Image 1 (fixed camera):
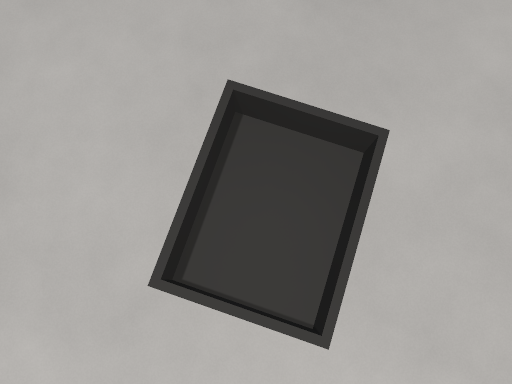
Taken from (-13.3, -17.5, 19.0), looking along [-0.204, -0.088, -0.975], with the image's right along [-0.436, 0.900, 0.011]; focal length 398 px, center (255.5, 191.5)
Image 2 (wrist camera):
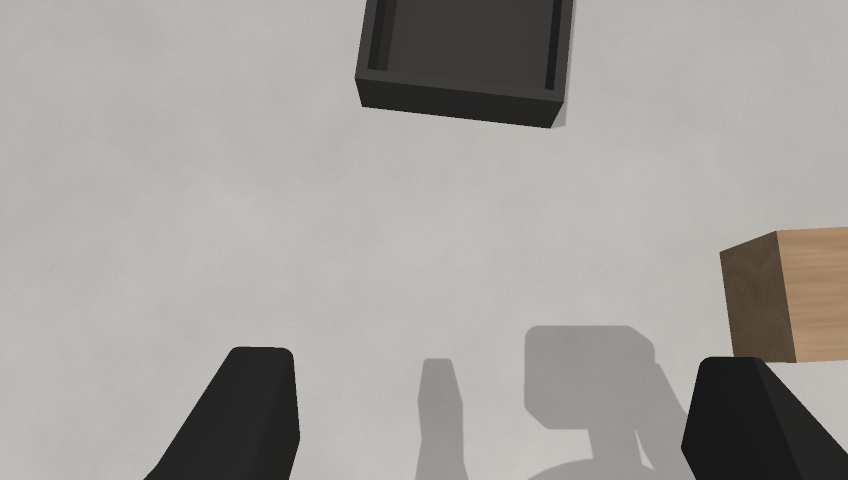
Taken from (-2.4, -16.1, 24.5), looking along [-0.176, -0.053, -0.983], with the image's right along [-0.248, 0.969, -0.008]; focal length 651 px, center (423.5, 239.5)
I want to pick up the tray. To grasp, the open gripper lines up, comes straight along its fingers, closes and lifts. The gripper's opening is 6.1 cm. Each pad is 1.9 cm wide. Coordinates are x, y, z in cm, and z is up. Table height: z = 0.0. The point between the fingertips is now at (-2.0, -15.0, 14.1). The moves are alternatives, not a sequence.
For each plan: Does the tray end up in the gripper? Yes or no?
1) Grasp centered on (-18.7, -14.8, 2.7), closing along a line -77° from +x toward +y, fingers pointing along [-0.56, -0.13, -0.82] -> Yes
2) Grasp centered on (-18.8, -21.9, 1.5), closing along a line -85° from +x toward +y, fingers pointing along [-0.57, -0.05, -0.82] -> Yes
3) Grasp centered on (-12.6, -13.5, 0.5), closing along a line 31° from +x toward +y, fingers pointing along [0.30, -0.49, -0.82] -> No
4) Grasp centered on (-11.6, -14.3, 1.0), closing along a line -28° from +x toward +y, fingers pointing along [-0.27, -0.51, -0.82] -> No
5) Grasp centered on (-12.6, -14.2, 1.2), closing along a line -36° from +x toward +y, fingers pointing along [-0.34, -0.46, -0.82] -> No
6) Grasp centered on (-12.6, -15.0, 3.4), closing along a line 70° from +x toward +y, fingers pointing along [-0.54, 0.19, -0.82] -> No
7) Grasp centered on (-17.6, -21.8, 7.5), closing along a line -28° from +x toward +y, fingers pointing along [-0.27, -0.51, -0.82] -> No
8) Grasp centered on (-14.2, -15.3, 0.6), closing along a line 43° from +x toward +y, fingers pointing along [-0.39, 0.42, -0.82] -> No
